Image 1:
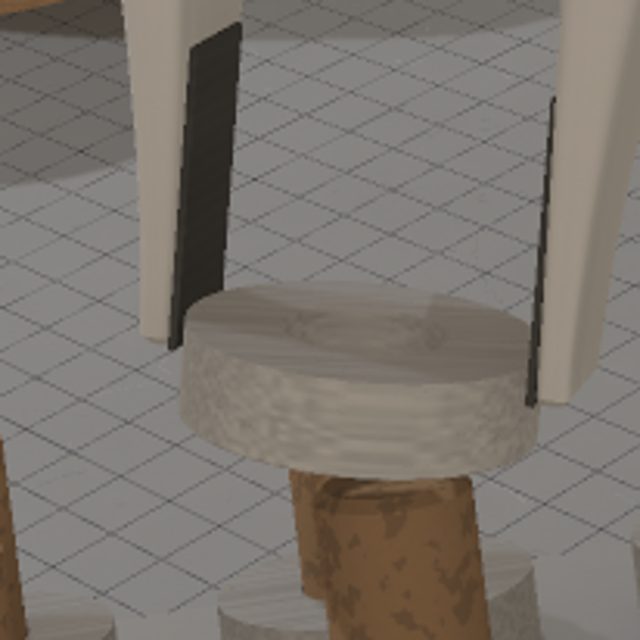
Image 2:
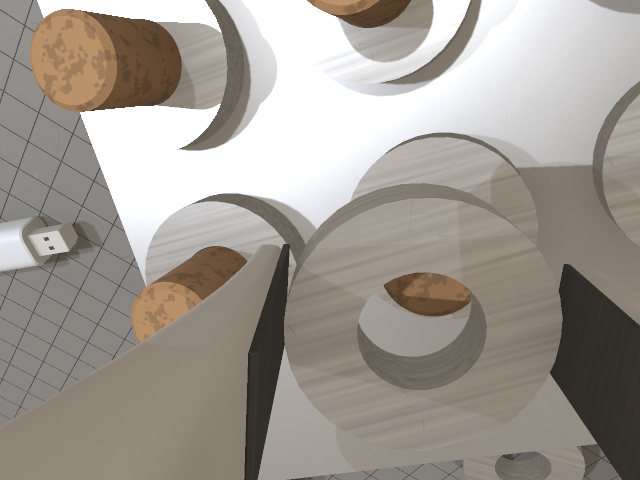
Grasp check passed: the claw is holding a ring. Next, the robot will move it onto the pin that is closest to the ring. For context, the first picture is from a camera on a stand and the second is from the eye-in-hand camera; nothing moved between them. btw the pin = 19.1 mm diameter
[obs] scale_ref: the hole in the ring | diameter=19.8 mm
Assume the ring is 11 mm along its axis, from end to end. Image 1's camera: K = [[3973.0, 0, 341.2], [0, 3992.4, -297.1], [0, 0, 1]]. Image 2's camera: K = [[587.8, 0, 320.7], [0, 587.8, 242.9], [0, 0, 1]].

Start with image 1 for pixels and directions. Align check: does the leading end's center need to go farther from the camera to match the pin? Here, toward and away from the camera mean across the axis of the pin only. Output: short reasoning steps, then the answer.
Image 1: leading end at [357, 422], pin at [390, 479]
Image 2: leading end at [413, 304], pin at [430, 270]
Let g be the gap along the axis, d the offset away from image 1's camera, and s the offset to the right in image 1
s ≈ -3.0 mm
In image 1 it looks 6.9 mm out along the axis: 0.97 g + 0.25 d = 6.9
In image 2 it looks 6.3 mm out along the axis: 0.32 g - 0.88 d - 0.35 s = 6.3
Solving: g = 7.9 mm, d = -3.1 mm
So: Yes
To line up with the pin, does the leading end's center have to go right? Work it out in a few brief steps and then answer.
Leading end at [357, 422], pin at [390, 479]
Gap along the axis ≈ 8.0 mm
Pushed straight on, it lands at [366, 489]
Its miss has a component of 25.8 px left
Scale that way ≈ 8.49 px/mm
Offset = 25.8 / 8.49 = 3.0 mm
So: Yes
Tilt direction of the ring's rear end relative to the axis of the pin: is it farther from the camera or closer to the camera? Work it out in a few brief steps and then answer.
Leading end at [357, 422]
10 mm back along its center line: [364, 339]
If it were straight, that would be at [347, 338]
The difference has a component of 1.2 px closer to the camera
At about 1.89 px/mm, that's 1.2 / 1.89 = 0.6 mm
Its rear end leans asin(0.6 / 10) = 3° that way, so its leading end points farther from the camera
So: Closer
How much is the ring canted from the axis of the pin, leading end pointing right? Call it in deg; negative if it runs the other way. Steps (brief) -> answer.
Leading end at [357, 422]
10 mm back along its center line: [364, 339]
If it were straight, that would be at [347, 338]
The difference has a component of 16.9 px right
At about 8.55 px/mm, that's 16.9 / 8.55 = 2.0 mm
Its rear end leans asin(2.0 / 10) = 12° that way, so its leading end points left
So: -12
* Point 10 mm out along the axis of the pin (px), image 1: [380, 396]
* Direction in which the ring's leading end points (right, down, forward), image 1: [-0.08, 0.99, 0.12]
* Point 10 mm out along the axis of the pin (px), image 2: [426, 289]
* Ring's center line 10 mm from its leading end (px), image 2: [420, 330]
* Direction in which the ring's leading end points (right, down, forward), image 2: [0.03, -0.29, 0.96]
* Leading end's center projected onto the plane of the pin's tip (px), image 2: [417, 288]
